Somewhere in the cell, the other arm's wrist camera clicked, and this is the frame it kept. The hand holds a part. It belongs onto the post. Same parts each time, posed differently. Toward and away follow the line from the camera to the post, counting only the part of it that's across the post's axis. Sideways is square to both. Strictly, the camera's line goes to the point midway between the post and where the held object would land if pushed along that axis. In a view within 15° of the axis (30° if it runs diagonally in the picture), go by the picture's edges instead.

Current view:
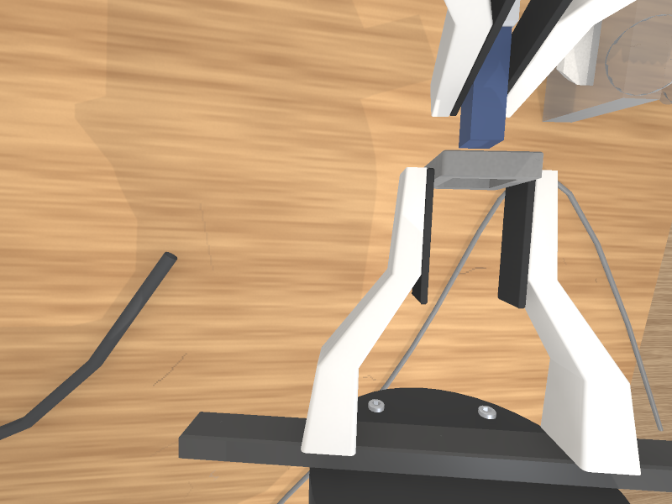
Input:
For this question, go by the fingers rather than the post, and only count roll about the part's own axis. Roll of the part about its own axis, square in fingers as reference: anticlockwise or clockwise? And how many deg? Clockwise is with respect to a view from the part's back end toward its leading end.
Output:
0°
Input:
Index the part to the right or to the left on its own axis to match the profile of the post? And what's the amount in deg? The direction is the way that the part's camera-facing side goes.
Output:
0°
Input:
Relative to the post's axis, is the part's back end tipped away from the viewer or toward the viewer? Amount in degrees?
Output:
0°
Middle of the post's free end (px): (480, 144)

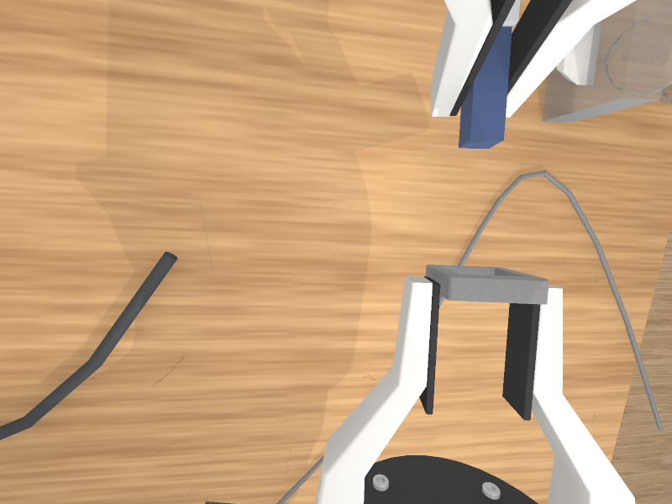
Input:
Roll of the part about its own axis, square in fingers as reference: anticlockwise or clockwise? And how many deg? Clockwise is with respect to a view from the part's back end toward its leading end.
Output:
0°
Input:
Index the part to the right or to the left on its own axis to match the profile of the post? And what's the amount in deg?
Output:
0°
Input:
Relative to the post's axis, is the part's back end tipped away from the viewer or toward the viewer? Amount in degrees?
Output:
0°
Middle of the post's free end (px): (480, 144)

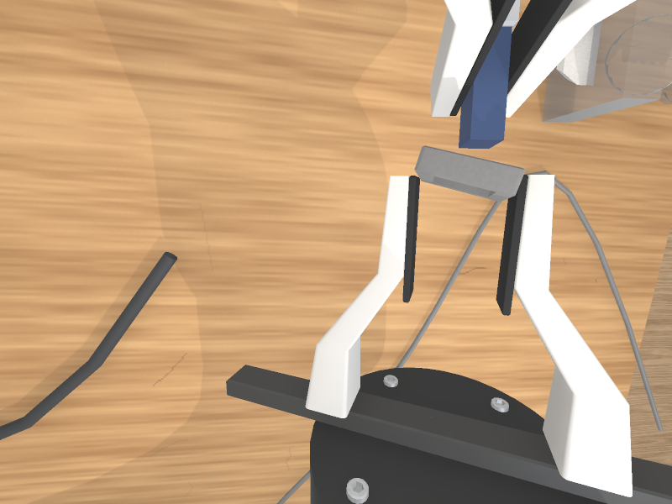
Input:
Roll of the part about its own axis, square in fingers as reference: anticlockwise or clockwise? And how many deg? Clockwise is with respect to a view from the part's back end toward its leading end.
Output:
0°
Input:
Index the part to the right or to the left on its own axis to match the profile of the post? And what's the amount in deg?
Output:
Right, 17°
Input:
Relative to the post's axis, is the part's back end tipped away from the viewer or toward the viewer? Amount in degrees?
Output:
Away, 1°
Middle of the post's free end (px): (480, 144)

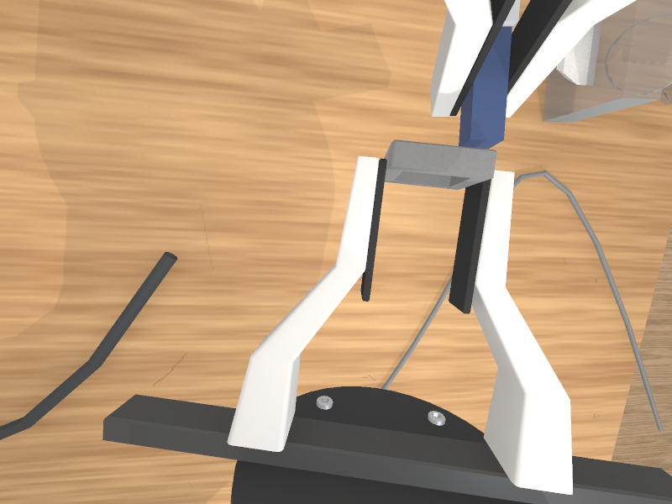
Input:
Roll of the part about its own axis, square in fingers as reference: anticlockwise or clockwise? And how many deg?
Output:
0°
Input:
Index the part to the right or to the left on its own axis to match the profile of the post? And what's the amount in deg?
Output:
0°
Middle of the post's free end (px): (480, 144)

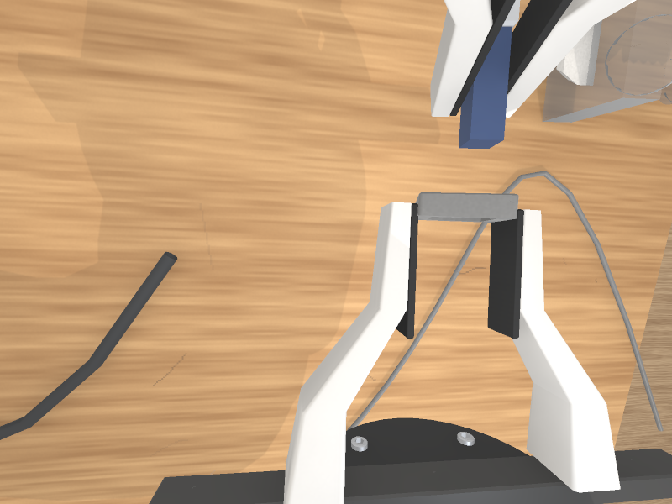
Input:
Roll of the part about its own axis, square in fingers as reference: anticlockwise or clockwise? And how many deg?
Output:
Anticlockwise, 20°
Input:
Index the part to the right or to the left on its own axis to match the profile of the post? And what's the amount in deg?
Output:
Right, 10°
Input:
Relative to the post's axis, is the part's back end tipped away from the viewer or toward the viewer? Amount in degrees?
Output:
Toward, 1°
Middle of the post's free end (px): (480, 144)

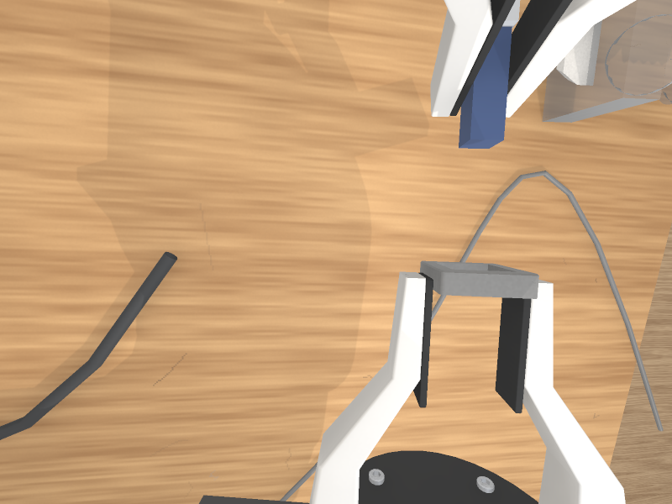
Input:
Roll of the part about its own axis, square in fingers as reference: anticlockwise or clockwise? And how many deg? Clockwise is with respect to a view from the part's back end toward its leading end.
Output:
0°
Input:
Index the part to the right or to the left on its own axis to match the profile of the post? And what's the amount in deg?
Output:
0°
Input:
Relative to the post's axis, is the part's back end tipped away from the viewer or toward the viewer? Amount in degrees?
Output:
0°
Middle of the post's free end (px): (480, 144)

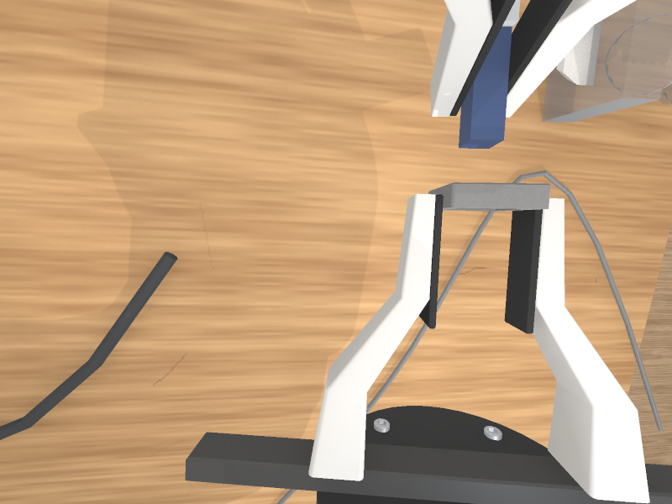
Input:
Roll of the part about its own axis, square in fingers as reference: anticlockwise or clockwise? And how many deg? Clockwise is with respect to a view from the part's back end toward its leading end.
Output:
0°
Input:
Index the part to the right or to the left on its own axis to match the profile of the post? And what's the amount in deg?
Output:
0°
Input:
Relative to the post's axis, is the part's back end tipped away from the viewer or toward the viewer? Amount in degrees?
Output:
Away, 2°
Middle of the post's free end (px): (480, 144)

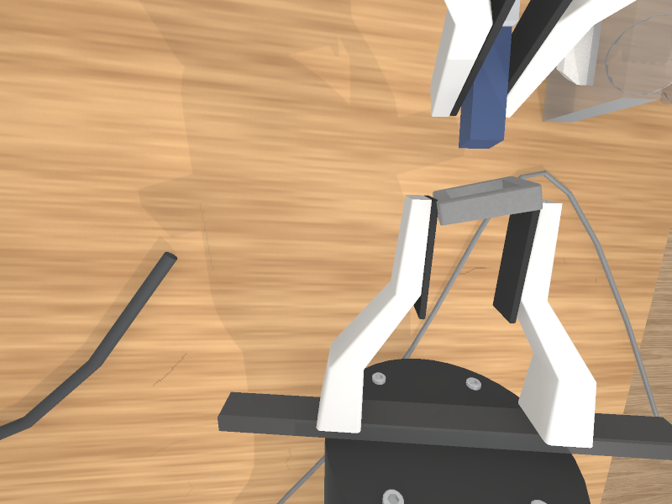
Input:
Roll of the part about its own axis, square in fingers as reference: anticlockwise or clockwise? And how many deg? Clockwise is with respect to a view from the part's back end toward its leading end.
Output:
Anticlockwise, 11°
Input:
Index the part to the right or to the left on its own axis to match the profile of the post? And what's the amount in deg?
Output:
Right, 12°
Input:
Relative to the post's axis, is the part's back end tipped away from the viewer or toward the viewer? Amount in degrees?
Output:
Away, 16°
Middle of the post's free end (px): (480, 144)
